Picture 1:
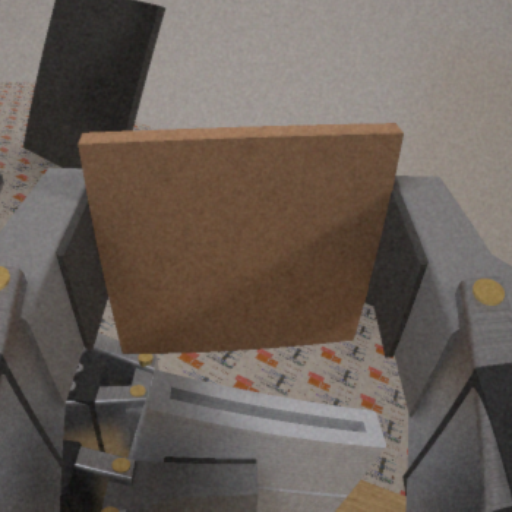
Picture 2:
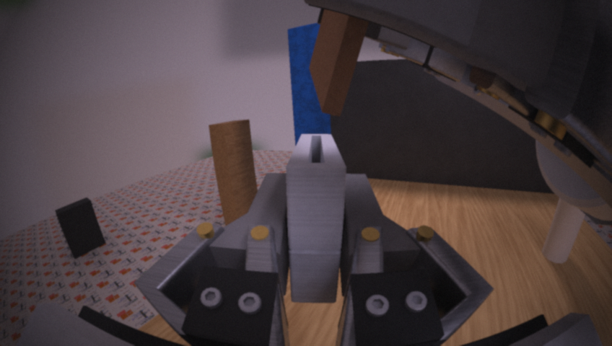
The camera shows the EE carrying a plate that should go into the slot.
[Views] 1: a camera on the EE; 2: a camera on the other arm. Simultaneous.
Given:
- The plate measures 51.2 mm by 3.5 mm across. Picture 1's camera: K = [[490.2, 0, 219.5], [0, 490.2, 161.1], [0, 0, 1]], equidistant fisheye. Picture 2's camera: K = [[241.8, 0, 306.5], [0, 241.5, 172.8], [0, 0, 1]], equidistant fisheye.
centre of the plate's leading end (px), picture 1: (239, 344)
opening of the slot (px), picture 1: (272, 414)
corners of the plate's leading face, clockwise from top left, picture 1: (123, 342), (349, 329), (353, 340), (122, 354)
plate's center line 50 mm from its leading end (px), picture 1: (244, 145)
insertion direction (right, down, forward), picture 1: [-0.28, 0.91, 0.29]
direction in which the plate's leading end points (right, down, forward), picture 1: [0.01, 0.85, 0.52]
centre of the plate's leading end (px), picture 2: (319, 83)
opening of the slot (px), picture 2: (316, 145)
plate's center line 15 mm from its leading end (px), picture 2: (332, 32)
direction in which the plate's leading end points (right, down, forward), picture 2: [-0.23, 0.81, 0.53]
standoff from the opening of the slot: 20.0 mm
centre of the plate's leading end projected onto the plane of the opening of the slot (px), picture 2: (318, 153)
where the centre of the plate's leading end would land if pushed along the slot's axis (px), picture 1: (214, 404)
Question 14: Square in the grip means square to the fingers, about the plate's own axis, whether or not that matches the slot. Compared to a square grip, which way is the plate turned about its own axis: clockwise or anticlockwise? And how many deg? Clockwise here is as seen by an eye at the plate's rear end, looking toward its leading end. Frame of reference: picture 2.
anticlockwise, 6°
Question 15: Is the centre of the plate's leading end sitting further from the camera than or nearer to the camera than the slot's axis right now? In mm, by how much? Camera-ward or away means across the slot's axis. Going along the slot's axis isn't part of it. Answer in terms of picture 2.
nearer, 15.0 mm
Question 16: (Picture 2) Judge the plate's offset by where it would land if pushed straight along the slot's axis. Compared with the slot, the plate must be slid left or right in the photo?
Left
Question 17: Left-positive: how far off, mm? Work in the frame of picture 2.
-0.7 mm
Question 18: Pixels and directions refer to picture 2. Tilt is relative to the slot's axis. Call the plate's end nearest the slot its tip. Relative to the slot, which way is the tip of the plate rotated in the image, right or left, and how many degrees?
Left, 14 degrees
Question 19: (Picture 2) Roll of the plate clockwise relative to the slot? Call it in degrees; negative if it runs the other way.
-6
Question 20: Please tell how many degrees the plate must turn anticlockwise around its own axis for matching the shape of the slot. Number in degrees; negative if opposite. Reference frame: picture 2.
-6
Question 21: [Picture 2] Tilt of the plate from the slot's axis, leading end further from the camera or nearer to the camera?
further
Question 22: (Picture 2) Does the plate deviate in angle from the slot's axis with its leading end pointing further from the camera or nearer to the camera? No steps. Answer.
further
